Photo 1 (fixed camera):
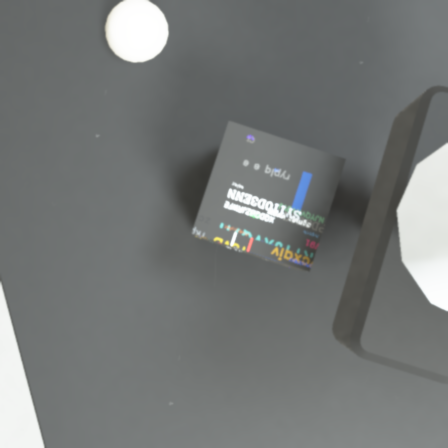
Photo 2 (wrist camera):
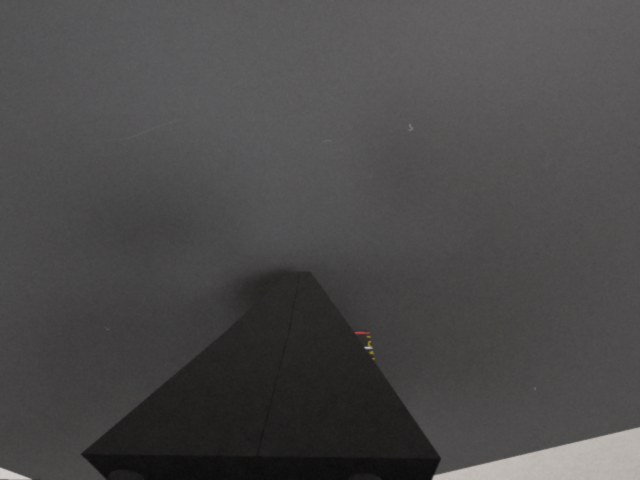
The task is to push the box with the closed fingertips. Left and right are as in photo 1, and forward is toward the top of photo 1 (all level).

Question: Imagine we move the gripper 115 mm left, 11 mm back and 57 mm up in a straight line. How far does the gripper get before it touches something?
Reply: About 46 mm
